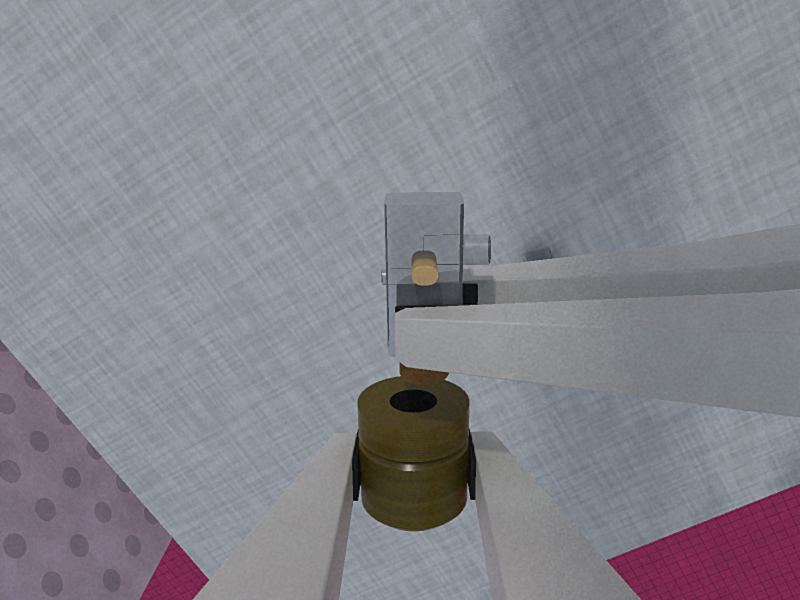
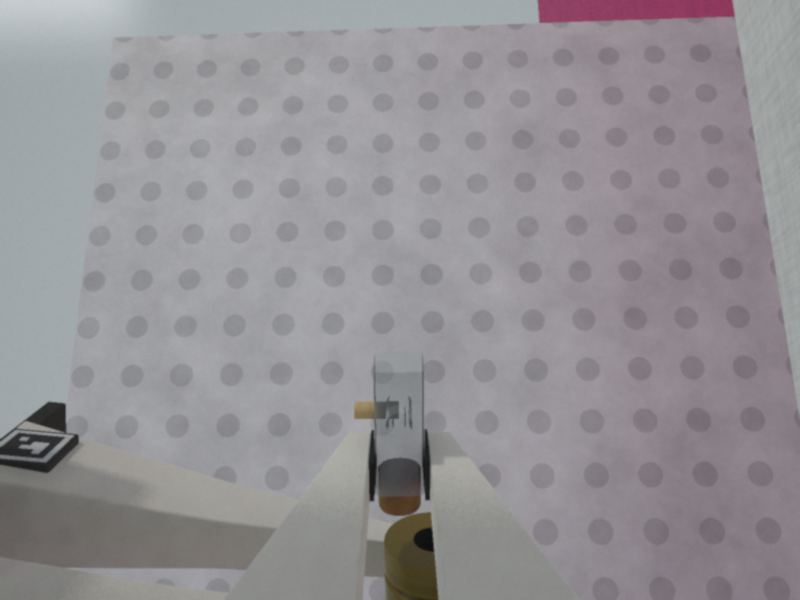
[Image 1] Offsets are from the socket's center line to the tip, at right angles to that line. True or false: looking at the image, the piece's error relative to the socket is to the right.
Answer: True
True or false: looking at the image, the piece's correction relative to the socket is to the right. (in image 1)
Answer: False
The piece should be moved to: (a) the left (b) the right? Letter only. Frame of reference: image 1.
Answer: a
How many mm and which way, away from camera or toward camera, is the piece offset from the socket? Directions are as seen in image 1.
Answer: 7.5 mm toward the camera.
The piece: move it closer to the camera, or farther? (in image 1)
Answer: Farther
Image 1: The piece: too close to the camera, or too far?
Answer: Too close
